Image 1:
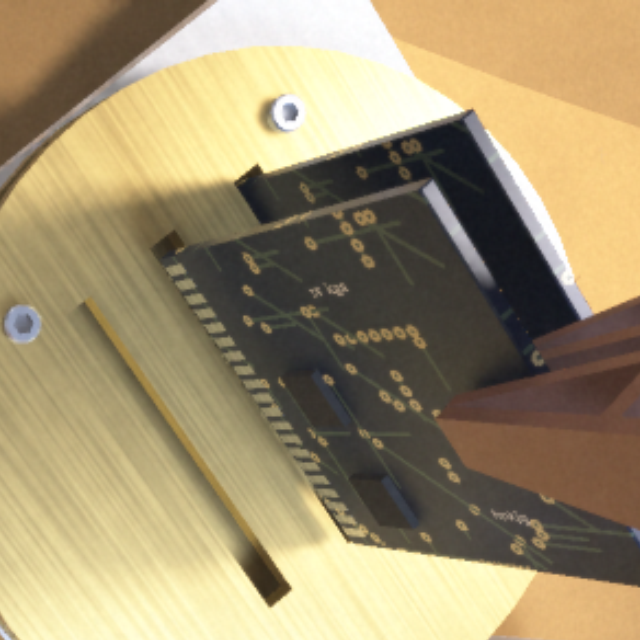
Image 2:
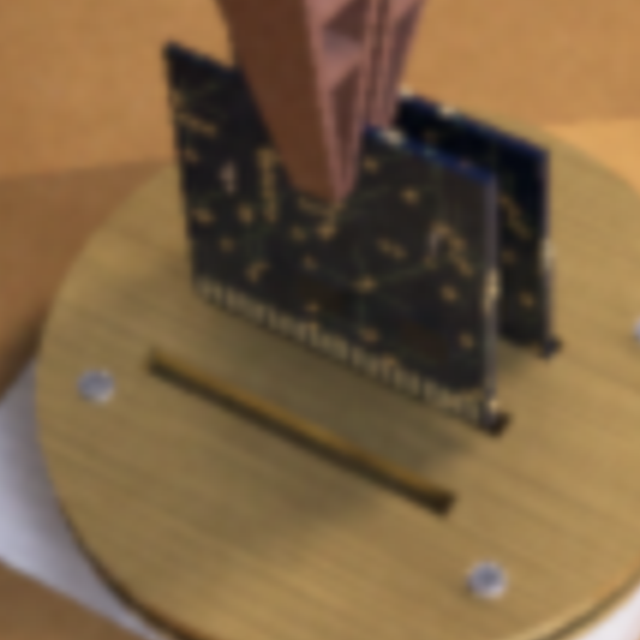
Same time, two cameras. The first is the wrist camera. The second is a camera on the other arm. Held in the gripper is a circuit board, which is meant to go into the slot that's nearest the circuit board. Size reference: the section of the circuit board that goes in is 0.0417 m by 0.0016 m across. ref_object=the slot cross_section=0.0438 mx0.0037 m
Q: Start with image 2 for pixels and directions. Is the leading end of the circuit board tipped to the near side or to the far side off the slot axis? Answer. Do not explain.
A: Near side
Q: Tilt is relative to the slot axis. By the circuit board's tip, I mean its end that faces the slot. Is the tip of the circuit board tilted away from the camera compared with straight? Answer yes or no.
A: no
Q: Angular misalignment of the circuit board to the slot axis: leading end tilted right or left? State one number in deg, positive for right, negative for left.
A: -2.3
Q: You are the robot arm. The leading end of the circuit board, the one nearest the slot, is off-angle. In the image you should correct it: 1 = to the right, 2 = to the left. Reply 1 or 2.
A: 1
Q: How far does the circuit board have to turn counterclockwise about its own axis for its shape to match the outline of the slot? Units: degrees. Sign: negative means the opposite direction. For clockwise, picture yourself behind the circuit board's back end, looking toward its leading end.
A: -0.4
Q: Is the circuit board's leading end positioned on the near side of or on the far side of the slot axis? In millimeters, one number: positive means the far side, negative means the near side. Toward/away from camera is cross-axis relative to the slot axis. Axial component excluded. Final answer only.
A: -1.5
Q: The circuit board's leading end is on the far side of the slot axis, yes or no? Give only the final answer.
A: No
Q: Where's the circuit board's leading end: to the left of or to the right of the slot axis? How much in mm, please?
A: Left, 1.0 mm
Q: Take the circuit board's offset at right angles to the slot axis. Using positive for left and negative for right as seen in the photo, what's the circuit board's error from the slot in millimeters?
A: +1.0 mm
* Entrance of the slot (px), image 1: (263, 391)
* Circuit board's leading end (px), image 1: (262, 401)
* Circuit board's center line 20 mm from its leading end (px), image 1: (372, 398)
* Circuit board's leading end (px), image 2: (341, 355)
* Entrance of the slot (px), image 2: (349, 354)
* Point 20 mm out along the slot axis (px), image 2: (336, 256)
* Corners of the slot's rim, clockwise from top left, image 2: (208, 274), (514, 417), (498, 439), (192, 295)
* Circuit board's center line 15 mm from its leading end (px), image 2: (335, 276)
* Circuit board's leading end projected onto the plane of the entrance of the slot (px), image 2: (342, 365)
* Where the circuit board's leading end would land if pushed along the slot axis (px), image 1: (252, 401)
